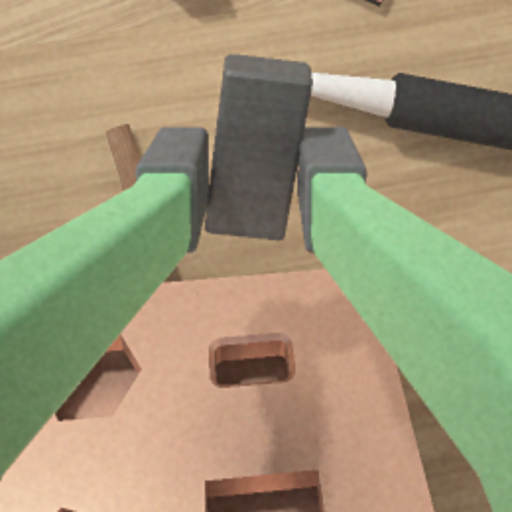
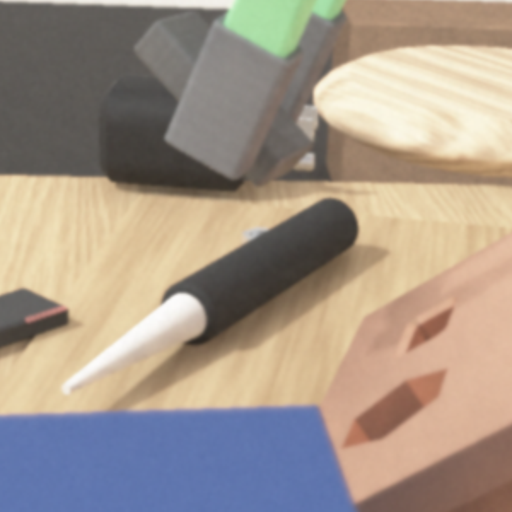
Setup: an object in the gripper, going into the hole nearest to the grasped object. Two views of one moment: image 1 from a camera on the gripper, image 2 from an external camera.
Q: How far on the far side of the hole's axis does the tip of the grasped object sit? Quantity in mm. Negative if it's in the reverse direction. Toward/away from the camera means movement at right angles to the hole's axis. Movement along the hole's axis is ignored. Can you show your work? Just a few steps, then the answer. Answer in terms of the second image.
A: The second image: tip at (287, 166), hole at (426, 326)
The first image: tip at (244, 225), hole at (251, 359)
Let g be the gap along the axis, d the offset away from the second image's camera, and s the offset to the right in the second image
s ≈ -4.1 mm
In the second image it looks 35.5 mm out along the axis: 0.97 g + 0.25 d = 35.5
In the first image it looks -0.2 mm across the axis (right is positive): 0.92 d + 0.38 s = -0.2
Solving: g = 36.2 mm, d = 1.5 mm
Final answer: 1.5
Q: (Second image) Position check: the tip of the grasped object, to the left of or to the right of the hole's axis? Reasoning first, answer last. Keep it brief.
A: Tip at (287, 166), hole at (426, 326)
Gap along the axis ≈ 36.3 mm
Pushed straight in, it lands at (405, 337)
Its miss has a component of 23.6 px to the left
Scale that way ≈ 5.74 px/mm
Offset = 23.6 / 5.74 = 4.1 mm
Final answer: left
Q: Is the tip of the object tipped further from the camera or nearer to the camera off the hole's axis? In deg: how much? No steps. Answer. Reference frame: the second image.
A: 13° nearer
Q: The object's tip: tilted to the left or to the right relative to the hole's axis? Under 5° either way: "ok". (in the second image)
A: right
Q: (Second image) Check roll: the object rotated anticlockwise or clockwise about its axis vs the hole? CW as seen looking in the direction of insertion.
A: clockwise
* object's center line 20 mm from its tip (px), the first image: (259, 128)
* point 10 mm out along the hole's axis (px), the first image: (250, 331)
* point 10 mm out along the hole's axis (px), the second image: (394, 279)
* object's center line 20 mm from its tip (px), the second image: (208, 79)
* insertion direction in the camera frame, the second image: [0.56, 0.80, 0.22]
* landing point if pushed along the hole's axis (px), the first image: (249, 339)
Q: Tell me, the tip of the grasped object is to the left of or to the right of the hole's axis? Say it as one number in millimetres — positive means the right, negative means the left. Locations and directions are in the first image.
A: -0.2
